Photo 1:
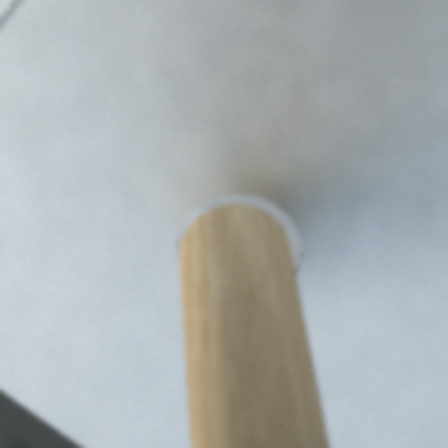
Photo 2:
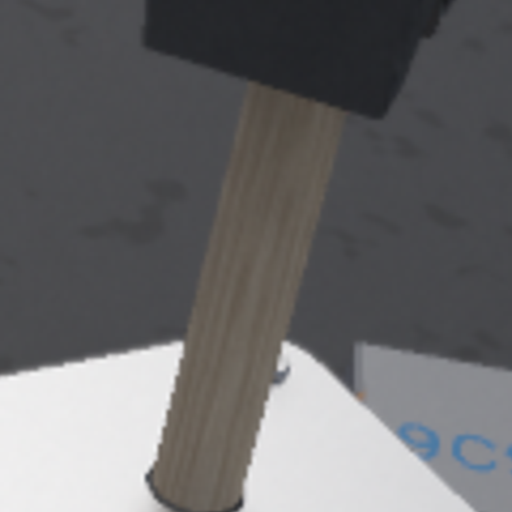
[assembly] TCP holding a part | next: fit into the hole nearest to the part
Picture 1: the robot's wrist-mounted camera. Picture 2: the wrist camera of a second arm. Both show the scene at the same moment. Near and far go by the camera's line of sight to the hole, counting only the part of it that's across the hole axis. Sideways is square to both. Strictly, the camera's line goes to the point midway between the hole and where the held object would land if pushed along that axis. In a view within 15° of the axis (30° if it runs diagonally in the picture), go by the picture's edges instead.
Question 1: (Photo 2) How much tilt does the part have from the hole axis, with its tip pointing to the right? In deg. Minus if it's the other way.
1
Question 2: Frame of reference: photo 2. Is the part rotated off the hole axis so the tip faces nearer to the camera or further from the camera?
further
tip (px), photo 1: (235, 255)
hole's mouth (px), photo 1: (239, 252)
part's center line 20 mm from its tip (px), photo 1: (255, 410)
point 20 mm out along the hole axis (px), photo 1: (223, 406)
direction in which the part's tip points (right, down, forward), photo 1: [-0.09, -0.41, 0.91]
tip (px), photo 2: (197, 481)
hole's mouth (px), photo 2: (195, 488)
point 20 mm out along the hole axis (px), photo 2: (257, 263)
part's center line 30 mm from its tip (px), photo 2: (282, 154)
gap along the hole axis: 0.5 mm
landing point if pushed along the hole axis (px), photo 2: (196, 486)
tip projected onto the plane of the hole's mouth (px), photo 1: (235, 252)
